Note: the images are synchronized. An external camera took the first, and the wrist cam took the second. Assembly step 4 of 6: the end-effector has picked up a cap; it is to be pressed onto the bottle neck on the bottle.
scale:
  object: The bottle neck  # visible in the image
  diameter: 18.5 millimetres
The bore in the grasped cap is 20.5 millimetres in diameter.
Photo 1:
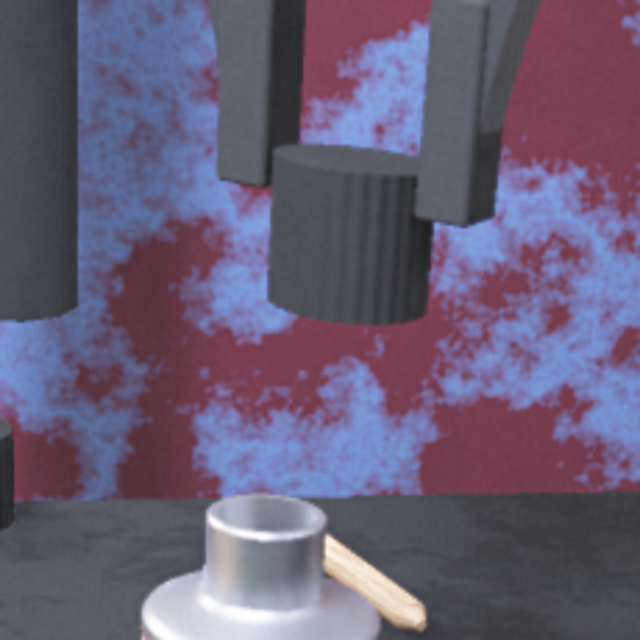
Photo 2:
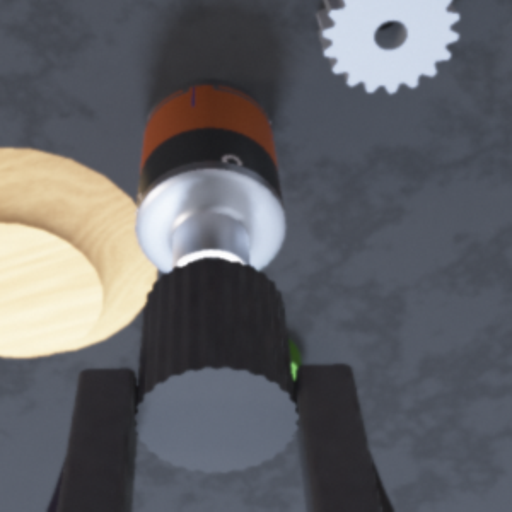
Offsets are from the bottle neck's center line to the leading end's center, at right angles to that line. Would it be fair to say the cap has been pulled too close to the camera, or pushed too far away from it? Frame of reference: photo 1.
pushed
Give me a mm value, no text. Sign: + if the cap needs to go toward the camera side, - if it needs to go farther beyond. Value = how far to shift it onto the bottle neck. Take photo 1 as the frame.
19.4
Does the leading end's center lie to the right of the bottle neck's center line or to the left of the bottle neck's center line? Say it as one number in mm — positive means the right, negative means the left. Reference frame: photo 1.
10.6
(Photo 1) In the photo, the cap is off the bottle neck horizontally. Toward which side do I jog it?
The left side
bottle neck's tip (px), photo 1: (267,514)
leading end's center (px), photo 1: (347,304)
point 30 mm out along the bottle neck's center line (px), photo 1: (276,324)
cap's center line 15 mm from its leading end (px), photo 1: (353,208)
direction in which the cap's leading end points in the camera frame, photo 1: [-0.12, 0.90, 0.42]
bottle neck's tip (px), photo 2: (211,280)
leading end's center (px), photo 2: (213,310)
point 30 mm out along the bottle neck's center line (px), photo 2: (213,394)
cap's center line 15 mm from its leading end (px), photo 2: (215,381)
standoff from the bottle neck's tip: 29.1 mm
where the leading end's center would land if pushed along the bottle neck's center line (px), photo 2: (211,204)
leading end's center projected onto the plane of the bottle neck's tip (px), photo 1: (336,477)
